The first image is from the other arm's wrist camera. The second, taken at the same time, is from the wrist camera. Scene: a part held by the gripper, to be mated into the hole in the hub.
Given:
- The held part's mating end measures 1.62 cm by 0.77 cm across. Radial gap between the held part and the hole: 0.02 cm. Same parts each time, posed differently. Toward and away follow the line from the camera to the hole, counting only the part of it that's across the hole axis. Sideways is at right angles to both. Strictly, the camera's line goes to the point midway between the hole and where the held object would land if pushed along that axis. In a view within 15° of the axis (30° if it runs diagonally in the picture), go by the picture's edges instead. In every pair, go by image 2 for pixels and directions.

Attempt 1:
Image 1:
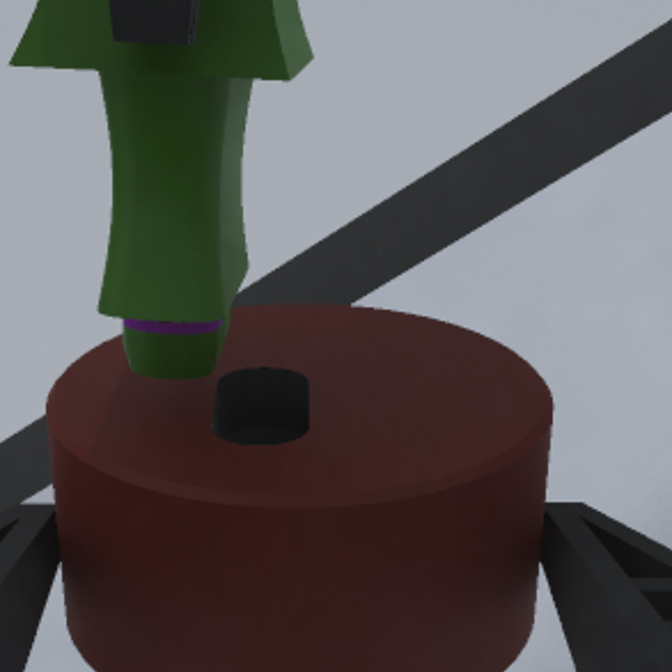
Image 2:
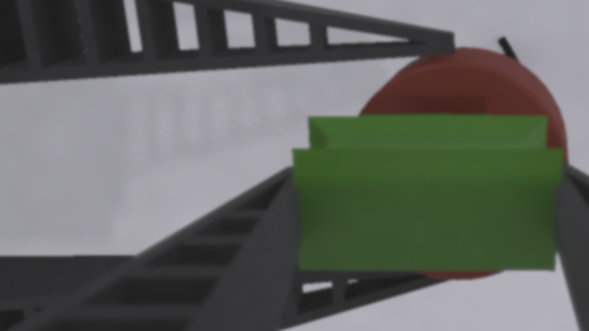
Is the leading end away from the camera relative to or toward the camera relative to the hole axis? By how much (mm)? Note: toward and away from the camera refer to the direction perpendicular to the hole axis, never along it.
Toward, 5.9 mm
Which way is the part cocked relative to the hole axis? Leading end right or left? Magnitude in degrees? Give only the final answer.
Left, 8 degrees
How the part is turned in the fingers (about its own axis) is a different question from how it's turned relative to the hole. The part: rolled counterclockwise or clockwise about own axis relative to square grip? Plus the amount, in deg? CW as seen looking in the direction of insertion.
Clockwise, 1 degree
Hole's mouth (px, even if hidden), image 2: (431, 161)
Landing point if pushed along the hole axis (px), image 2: (429, 126)

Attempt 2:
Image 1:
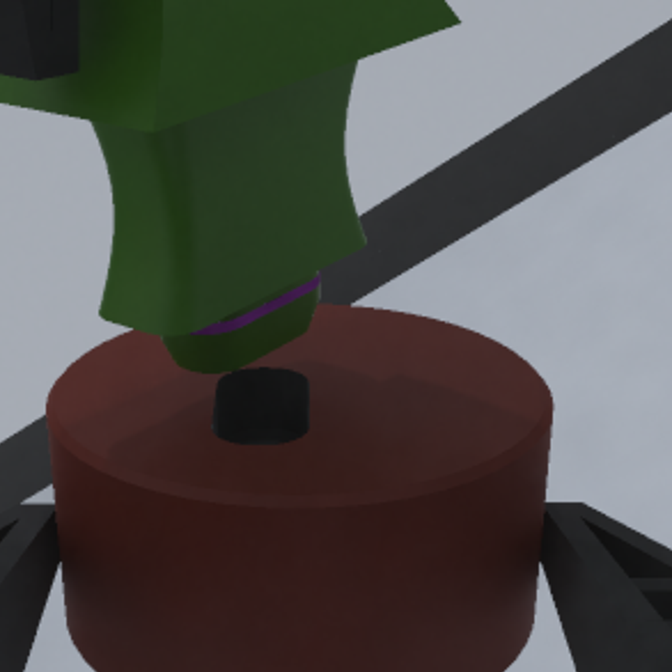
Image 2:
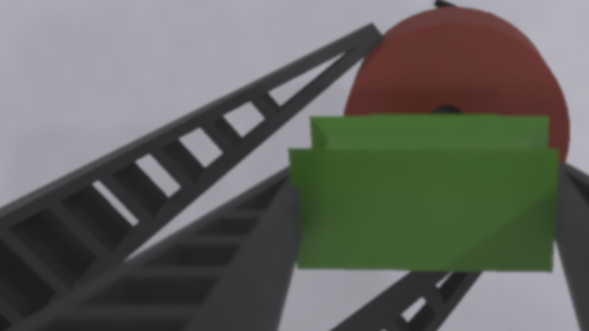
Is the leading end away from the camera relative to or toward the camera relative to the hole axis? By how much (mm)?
Toward, 2.9 mm
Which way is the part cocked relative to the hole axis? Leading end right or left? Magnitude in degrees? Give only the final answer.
Right, 3 degrees
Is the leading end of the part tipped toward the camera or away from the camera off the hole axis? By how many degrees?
0 degrees
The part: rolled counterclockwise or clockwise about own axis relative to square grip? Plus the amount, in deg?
0 degrees
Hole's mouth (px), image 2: (428, 139)
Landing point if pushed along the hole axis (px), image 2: (434, 124)

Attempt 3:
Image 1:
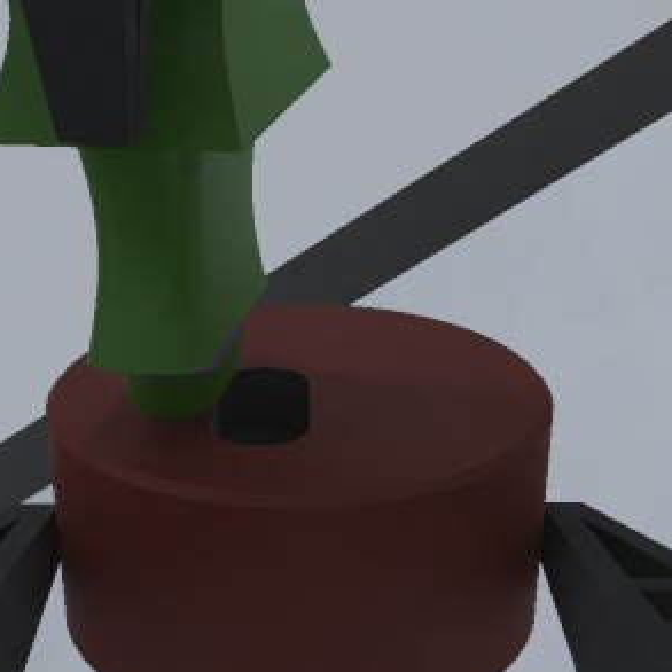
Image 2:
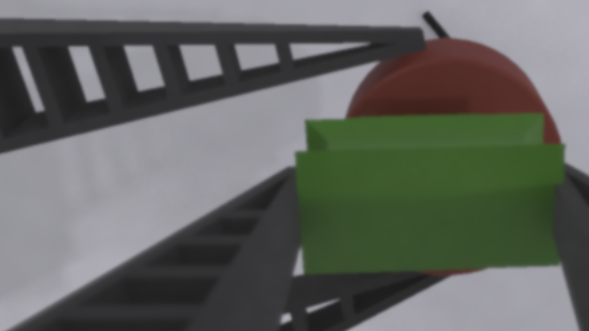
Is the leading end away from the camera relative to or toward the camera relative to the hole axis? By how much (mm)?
Toward, 6.2 mm
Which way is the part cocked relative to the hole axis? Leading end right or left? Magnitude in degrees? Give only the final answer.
Left, 2 degrees
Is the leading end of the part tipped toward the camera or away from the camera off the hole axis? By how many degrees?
0 degrees
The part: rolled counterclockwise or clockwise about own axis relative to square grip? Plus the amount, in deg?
0 degrees
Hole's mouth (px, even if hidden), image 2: (425, 161)
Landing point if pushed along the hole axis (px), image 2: (419, 130)

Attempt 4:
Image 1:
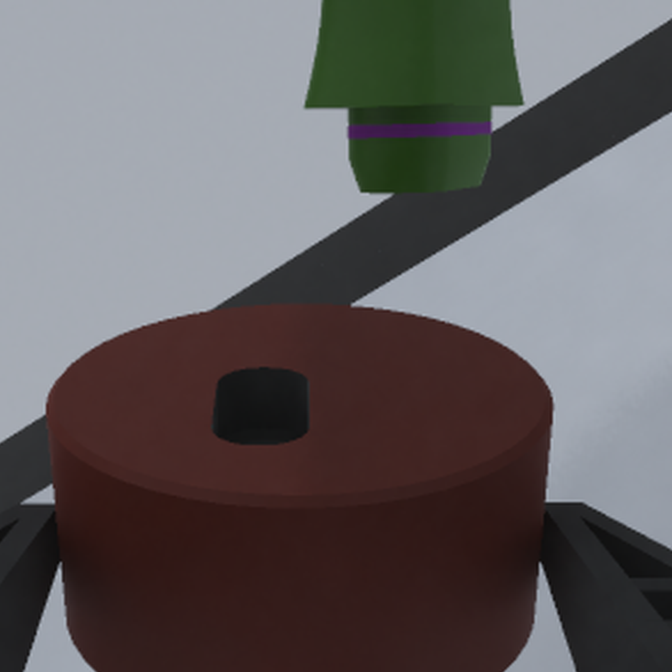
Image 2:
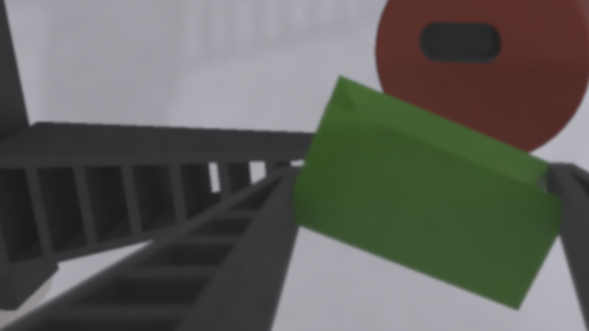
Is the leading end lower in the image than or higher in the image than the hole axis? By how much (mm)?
Lower, 12.6 mm
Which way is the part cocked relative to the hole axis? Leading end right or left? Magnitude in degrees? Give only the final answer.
Left, 13 degrees
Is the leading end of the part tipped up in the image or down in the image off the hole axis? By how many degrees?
Down, 1 degree
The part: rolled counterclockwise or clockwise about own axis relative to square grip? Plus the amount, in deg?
Clockwise, 24 degrees
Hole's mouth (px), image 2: (459, 42)
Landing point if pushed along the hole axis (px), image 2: (447, 104)

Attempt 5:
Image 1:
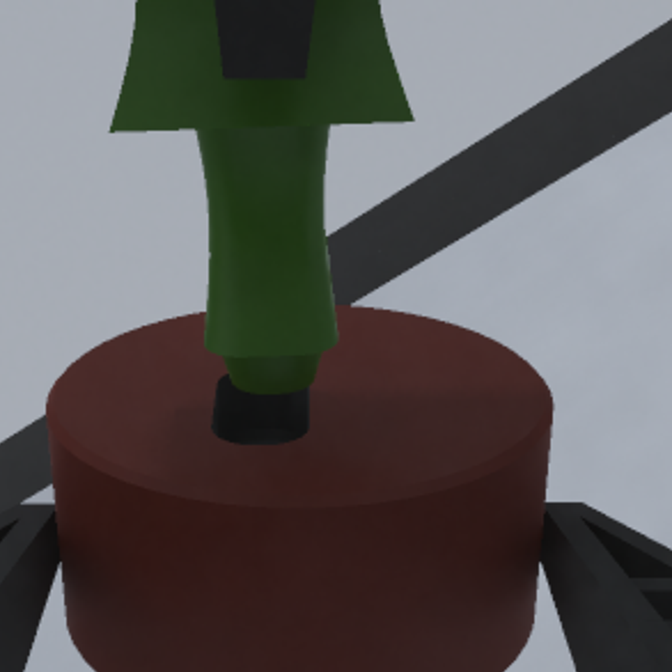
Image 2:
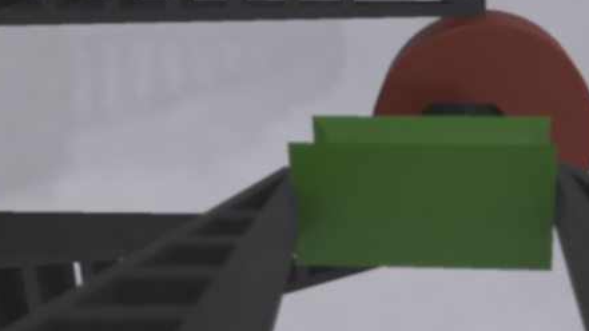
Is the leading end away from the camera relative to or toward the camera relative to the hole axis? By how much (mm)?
Away, 1.0 mm
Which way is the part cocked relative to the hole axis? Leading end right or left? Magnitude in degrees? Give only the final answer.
Right, 3 degrees
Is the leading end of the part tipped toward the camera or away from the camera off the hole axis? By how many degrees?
Away, 1 degree
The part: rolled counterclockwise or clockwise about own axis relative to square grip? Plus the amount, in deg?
0 degrees
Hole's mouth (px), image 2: (462, 123)
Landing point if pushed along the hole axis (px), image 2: (440, 128)

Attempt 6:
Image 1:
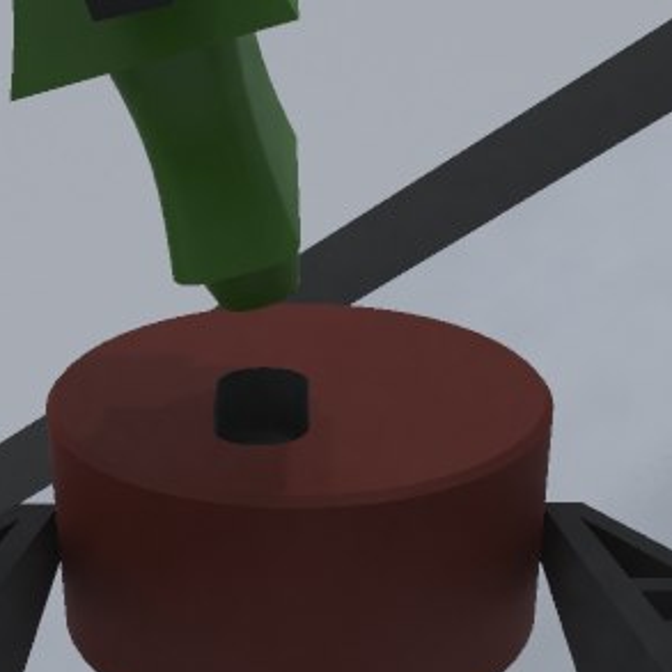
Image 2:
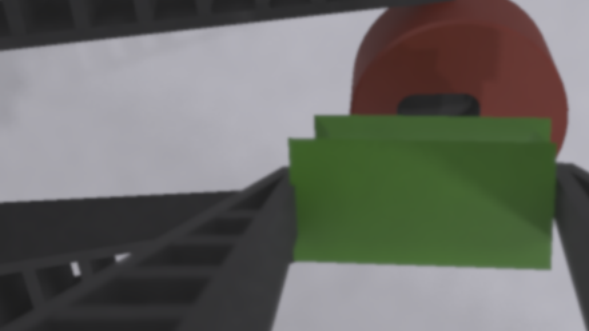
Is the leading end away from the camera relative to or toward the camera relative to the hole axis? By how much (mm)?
0.0 mm
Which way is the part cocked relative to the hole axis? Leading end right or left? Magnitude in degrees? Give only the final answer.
Right, 6 degrees
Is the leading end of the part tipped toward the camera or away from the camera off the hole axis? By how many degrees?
Away, 16 degrees
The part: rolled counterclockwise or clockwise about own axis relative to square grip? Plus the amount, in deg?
Clockwise, 1 degree
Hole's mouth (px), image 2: (438, 112)
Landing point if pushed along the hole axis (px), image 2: (438, 112)
